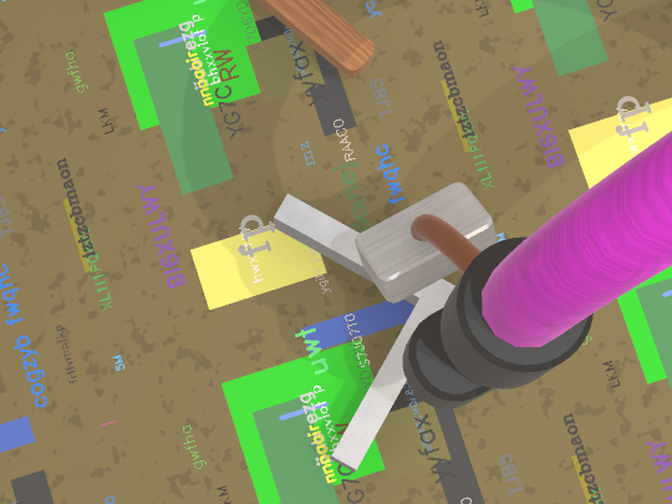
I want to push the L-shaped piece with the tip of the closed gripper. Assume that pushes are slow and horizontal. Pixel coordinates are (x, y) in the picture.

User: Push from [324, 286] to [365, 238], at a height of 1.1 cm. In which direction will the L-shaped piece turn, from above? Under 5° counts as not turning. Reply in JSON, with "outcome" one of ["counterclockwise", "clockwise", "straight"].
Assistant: {"outcome": "clockwise"}
